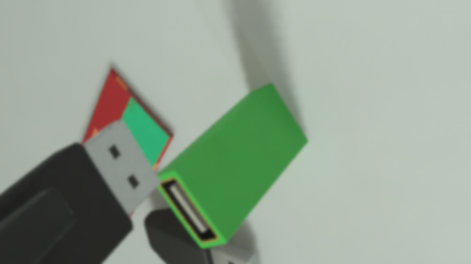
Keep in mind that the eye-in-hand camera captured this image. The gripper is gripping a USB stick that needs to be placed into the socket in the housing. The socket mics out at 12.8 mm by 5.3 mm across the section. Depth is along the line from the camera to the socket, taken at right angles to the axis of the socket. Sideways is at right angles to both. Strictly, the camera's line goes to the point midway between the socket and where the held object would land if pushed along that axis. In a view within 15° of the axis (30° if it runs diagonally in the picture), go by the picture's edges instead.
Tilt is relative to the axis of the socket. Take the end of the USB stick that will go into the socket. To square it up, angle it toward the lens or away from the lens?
Toward the lens

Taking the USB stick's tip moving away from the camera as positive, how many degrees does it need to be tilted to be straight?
-6°

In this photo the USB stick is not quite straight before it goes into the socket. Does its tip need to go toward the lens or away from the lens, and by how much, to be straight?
Toward the lens, 6°

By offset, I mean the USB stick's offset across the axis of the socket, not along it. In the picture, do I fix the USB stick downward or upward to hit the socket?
Fix it downward in the picture.
